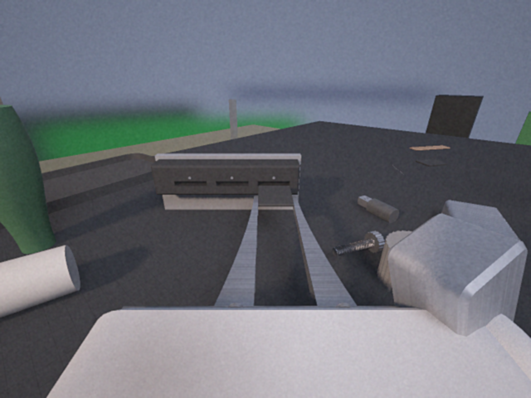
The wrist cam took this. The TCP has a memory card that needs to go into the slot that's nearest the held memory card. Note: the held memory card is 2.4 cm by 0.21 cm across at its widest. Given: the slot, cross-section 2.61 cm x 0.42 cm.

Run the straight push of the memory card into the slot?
Yes. It's lined up and straight, so slide it straight in.
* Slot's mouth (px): (273, 183)
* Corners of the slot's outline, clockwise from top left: (257, 181), (290, 181), (289, 185), (257, 185)
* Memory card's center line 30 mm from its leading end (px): (275, 204)
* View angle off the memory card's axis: 23°
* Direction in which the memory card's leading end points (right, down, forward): [0.00, -0.43, 0.90]
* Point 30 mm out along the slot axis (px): (275, 199)
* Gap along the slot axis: 0.7 cm
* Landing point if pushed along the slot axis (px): (273, 183)
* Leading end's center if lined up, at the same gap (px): (274, 186)
